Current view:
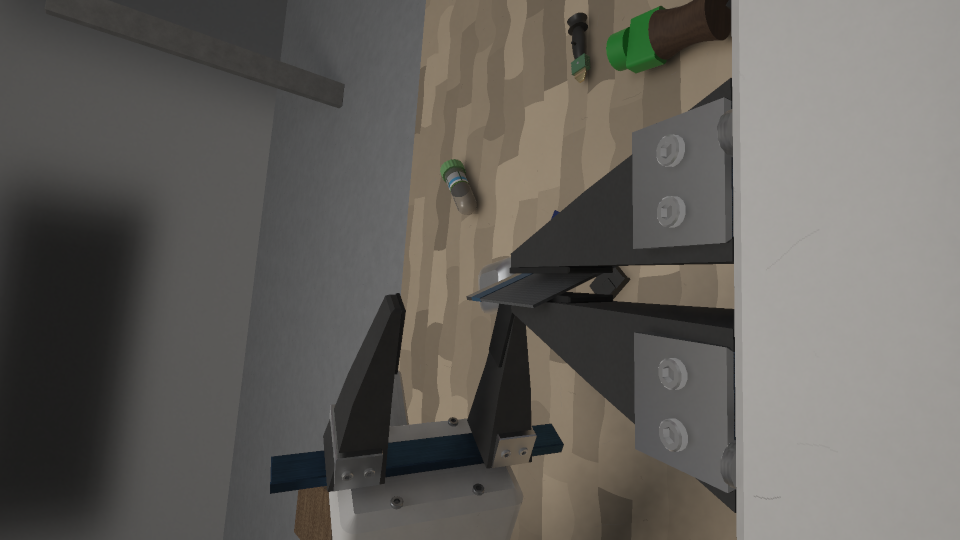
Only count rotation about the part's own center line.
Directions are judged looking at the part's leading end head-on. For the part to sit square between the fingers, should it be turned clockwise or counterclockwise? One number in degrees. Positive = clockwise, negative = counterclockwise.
-22

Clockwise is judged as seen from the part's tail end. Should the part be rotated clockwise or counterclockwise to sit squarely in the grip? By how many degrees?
22 degrees clockwise

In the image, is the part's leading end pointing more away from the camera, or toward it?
away

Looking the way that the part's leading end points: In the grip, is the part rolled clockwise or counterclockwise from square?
counterclockwise

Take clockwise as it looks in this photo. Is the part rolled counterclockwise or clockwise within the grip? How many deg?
22 degrees counterclockwise
